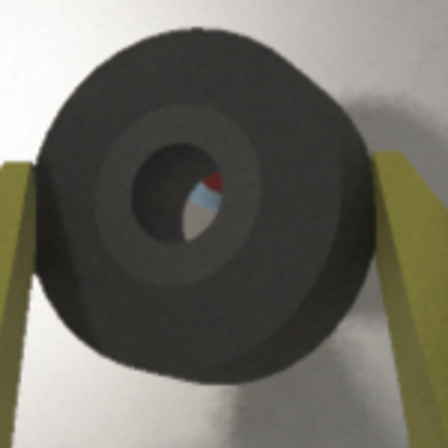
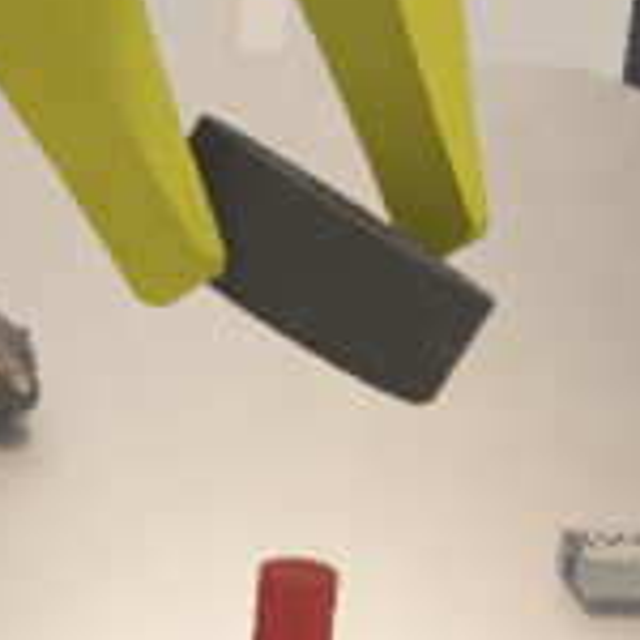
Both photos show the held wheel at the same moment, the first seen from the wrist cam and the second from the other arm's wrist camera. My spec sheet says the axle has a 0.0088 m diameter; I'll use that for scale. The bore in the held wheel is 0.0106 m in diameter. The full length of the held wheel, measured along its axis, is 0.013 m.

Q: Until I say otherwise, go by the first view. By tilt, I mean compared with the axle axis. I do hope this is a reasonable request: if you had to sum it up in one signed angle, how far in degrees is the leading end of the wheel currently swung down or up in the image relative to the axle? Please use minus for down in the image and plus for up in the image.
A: -13.1°

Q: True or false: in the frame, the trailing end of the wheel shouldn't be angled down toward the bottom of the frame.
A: False

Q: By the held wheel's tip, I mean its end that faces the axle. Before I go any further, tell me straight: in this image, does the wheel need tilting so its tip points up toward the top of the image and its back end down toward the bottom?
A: Yes

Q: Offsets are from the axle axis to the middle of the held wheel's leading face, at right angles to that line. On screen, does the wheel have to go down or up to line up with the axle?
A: Up

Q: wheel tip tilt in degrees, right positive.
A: 24.0

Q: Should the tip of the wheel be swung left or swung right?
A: It should be swung left.
